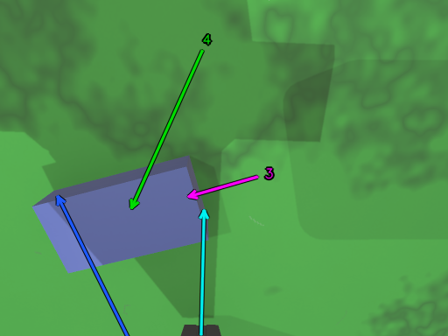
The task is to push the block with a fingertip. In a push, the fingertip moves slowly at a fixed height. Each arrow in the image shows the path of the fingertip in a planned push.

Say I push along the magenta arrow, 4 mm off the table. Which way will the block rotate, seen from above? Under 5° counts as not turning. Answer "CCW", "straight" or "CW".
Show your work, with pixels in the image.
The push goes from (257, 176) to (189, 196).
In the image, it goes mostly left.
The center of mass is at (128, 214).
The push's line passes through the center of mass.
Pushing left, through the center of mass, slides it with almost no turn.
Answer: straight
